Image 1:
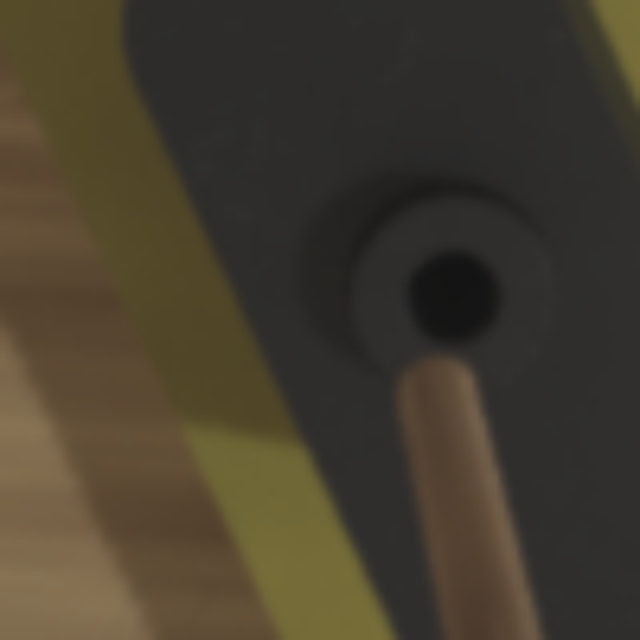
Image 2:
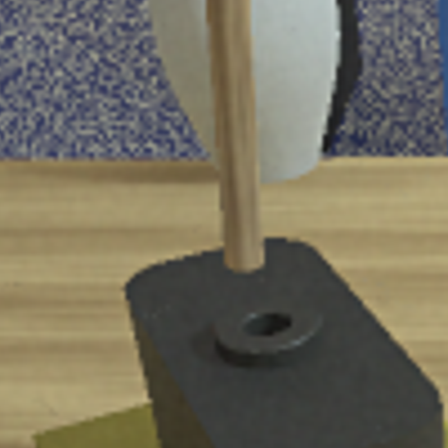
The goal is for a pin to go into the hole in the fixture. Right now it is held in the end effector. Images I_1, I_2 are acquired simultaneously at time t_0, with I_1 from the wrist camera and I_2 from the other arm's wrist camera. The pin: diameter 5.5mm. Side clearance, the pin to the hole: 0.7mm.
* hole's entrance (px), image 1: [451, 299]
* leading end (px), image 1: [435, 392]
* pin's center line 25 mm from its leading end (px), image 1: [482, 593]
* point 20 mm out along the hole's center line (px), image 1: [456, 423]
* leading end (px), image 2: [244, 263]
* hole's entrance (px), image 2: [266, 323]
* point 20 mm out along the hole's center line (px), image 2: [245, 198]
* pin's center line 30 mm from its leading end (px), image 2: [231, 60]
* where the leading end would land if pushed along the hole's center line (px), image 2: [255, 330]
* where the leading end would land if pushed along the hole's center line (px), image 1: [433, 325]
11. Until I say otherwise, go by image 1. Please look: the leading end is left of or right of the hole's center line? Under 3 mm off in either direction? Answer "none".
none
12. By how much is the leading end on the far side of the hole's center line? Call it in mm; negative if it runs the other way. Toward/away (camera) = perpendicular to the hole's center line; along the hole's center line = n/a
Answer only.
1.9
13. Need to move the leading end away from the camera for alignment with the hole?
no
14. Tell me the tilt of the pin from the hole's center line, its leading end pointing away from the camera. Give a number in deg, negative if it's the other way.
-3
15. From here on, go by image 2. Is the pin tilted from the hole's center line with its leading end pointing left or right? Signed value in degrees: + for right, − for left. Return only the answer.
-5
